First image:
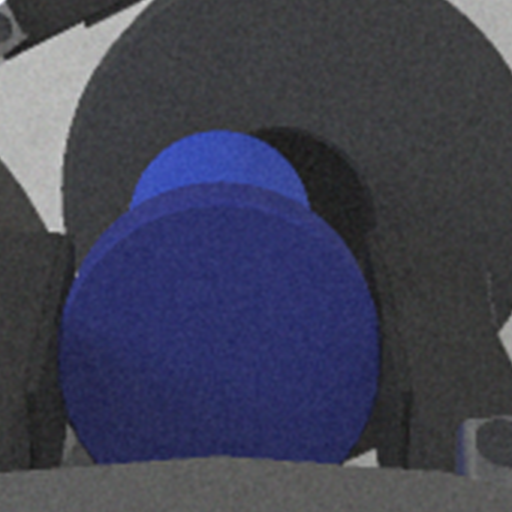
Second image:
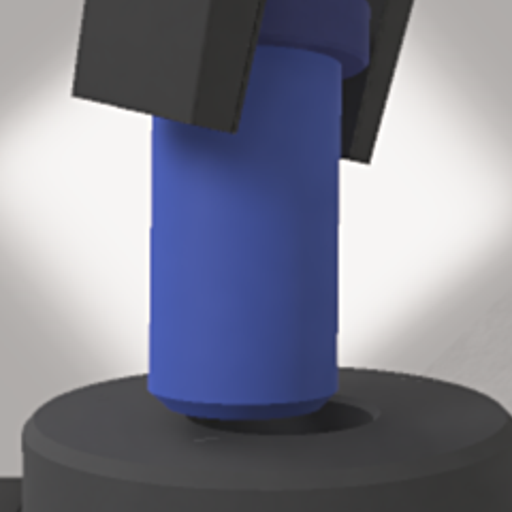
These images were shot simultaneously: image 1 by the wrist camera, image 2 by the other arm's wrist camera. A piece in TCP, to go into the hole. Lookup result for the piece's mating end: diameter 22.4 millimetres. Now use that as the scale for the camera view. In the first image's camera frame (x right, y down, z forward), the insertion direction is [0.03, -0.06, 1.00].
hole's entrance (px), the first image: (280, 221)
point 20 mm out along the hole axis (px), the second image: (281, 251)
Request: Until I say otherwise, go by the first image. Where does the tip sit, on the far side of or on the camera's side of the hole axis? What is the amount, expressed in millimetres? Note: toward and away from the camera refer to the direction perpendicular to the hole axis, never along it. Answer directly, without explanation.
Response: camera's side, 0.9 mm
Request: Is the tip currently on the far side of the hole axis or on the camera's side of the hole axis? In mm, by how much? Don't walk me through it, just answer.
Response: camera's side, 0.9 mm
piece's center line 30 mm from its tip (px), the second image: (245, 150)
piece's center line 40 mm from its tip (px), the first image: (219, 333)
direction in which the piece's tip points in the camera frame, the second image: [-0.01, 1.00, -0.01]
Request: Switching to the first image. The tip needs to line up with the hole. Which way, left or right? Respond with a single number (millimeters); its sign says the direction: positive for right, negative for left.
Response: 7.7
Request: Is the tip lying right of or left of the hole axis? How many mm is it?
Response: left, 7.7 mm
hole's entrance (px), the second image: (282, 410)
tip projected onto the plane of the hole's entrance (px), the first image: (220, 210)
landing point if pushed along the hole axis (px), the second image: (243, 422)
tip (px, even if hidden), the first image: (219, 215)
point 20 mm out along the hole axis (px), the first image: (282, 271)
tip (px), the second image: (243, 403)
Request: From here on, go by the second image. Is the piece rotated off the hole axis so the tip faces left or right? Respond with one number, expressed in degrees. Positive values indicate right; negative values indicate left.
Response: -1
